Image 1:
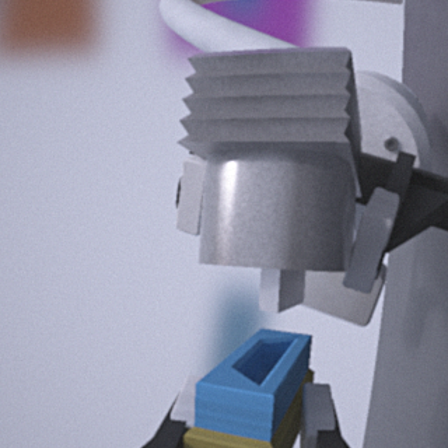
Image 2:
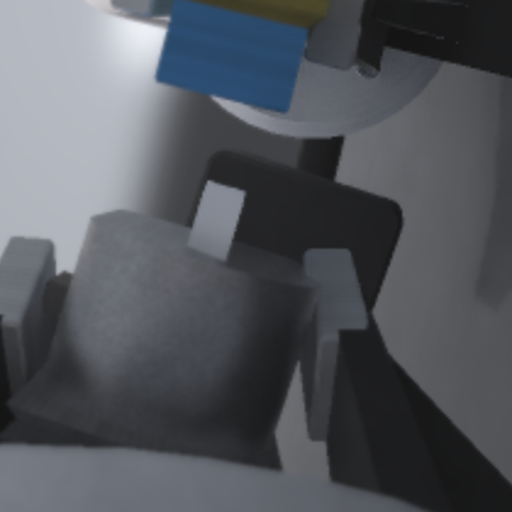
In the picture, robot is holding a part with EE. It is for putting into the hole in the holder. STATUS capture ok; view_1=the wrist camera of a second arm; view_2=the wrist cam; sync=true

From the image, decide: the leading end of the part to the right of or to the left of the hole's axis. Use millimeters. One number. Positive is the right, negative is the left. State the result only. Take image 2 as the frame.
3.0

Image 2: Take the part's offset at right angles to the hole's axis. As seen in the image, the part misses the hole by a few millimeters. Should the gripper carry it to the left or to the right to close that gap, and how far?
To the left, 3.0 mm

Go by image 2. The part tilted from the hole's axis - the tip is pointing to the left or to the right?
Right

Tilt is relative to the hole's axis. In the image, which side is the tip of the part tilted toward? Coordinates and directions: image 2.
Right

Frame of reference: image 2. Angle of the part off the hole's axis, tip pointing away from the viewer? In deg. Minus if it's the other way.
5.8
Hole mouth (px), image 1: (265, 354)
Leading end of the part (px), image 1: (281, 306)
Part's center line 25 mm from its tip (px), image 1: (288, 199)
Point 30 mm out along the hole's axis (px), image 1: (275, 227)
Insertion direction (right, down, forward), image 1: [-0.08, 1.00, 0.00]
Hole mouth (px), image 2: (225, 99)
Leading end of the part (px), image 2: (225, 185)
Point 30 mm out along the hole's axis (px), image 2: (175, 298)
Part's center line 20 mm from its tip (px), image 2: (184, 317)
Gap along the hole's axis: 12.0 mm
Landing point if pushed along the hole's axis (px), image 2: (245, 104)
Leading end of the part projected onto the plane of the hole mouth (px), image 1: (277, 356)
